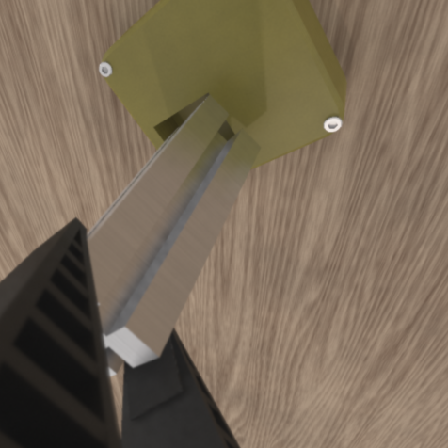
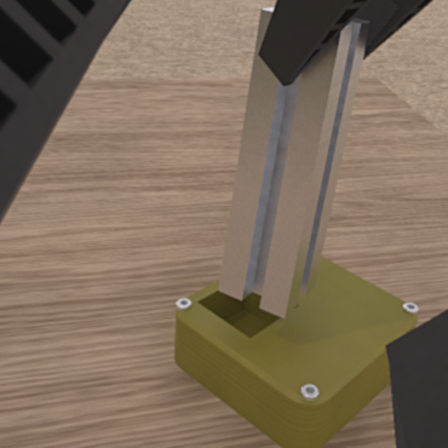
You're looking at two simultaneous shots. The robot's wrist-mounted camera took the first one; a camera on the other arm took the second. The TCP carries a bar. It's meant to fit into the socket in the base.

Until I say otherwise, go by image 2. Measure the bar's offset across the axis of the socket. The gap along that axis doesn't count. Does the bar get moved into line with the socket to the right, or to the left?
left
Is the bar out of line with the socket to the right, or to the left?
right
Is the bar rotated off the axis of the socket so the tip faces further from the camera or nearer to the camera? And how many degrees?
Nearer, 5°
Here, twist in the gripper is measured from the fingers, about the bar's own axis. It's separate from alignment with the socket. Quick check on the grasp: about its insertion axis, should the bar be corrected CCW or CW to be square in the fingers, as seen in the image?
CW
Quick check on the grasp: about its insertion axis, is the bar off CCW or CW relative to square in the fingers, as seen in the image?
CCW
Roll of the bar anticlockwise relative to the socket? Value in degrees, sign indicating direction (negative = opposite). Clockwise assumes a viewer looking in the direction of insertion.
14
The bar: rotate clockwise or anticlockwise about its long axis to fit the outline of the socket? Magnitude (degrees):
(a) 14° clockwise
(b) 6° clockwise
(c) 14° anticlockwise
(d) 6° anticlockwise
a
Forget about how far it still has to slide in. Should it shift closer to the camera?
No
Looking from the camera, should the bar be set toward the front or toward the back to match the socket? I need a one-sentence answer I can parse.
It should be set toward the back.
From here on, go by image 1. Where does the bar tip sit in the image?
[209, 145]
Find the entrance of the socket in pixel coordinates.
[197, 138]
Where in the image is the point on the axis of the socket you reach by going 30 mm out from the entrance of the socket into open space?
[180, 174]
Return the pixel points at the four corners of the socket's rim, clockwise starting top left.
[153, 127], [208, 92], [245, 149], [189, 176]
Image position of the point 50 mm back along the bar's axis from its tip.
[168, 206]
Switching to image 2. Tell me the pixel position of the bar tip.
[267, 288]
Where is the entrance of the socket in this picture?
[248, 303]
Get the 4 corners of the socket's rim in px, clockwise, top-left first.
[196, 302], [247, 273], [299, 305], [250, 338]
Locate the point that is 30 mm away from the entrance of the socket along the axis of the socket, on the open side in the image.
[254, 244]
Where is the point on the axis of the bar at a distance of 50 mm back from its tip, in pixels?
[288, 177]
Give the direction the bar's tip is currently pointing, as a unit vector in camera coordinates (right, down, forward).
[-0.16, 0.92, 0.35]
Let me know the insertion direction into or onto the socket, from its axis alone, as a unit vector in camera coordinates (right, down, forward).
[-0.09, 0.90, 0.43]
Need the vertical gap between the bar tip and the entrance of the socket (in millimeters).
14 mm
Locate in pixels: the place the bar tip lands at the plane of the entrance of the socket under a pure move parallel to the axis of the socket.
[265, 315]
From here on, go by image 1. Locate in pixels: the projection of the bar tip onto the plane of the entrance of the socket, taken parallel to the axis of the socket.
[216, 128]
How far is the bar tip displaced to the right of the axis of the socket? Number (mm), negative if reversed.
6
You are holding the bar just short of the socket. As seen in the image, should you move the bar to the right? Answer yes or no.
No
